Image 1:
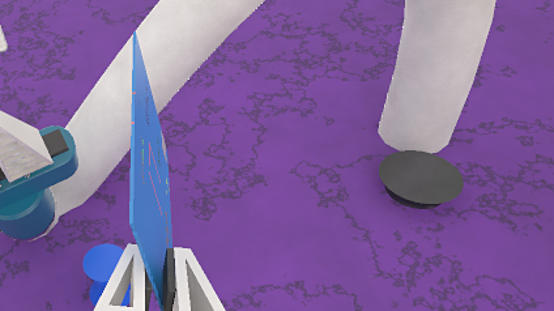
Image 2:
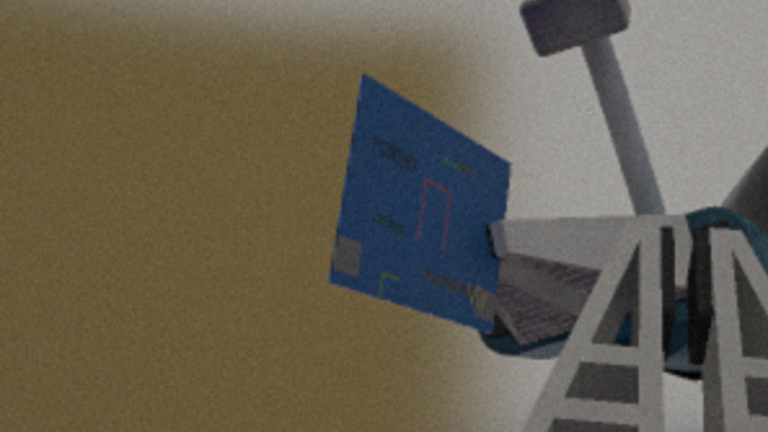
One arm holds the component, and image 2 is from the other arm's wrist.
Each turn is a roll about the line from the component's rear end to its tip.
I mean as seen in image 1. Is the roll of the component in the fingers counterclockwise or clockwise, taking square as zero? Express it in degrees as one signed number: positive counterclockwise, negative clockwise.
18
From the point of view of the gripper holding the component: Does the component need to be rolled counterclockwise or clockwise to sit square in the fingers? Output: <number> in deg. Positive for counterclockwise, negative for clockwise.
-18
